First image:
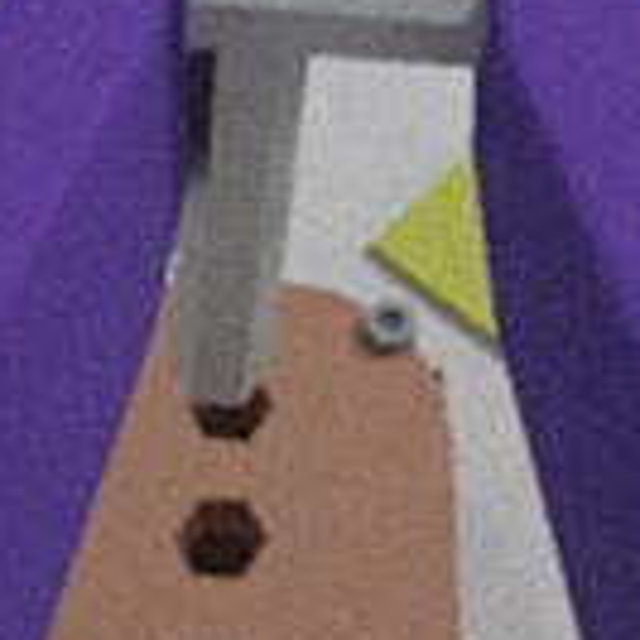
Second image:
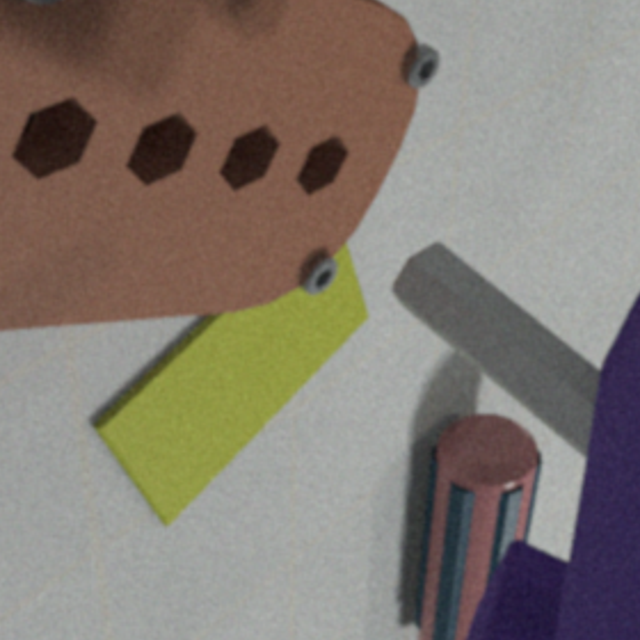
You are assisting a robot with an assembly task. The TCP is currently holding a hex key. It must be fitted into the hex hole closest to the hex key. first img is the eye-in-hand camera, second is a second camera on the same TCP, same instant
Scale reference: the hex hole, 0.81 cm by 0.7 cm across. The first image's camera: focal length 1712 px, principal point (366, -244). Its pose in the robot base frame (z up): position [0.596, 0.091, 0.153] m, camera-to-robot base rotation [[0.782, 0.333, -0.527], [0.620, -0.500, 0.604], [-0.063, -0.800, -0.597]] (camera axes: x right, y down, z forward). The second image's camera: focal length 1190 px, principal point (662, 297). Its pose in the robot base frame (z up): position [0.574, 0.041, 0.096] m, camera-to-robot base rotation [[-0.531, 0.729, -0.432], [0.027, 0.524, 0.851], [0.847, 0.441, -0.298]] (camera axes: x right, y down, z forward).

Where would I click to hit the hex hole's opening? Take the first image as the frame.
(220, 537)

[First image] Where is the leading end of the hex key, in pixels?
(218, 366)

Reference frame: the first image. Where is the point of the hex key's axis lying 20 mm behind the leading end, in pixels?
(235, 196)

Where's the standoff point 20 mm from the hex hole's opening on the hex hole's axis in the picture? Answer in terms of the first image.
(217, 398)

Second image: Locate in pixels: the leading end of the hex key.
(416, 270)

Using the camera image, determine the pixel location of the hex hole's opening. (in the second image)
(250, 157)

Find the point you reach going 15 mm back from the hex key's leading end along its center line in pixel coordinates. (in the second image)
(528, 361)

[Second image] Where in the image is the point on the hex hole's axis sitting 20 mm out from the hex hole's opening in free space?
(393, 258)

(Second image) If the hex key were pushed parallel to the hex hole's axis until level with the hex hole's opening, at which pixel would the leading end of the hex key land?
(258, 158)

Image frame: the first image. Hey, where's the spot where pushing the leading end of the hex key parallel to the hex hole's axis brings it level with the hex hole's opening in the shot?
(222, 523)

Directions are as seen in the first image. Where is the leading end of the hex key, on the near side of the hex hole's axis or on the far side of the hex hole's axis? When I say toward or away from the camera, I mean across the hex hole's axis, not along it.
far side

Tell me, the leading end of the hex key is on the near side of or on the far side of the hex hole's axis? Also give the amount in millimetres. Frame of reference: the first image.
far side, 1.2 mm

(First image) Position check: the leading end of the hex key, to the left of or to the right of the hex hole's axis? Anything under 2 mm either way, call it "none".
none

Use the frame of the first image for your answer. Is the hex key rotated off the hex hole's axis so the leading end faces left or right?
left

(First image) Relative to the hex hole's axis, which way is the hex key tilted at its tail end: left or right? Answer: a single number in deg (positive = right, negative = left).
4

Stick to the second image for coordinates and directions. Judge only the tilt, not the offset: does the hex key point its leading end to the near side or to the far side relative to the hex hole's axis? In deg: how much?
near side, 1 degree
